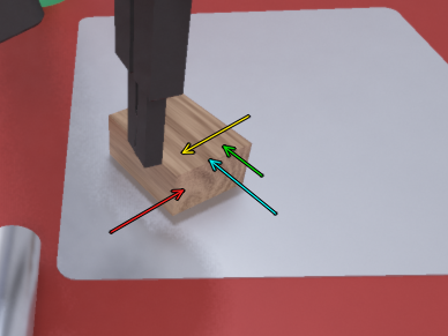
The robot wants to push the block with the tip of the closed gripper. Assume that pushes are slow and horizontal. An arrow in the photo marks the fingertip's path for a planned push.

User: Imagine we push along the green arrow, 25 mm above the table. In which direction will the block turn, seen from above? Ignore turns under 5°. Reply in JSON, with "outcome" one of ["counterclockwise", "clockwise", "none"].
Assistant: {"outcome": "counterclockwise"}
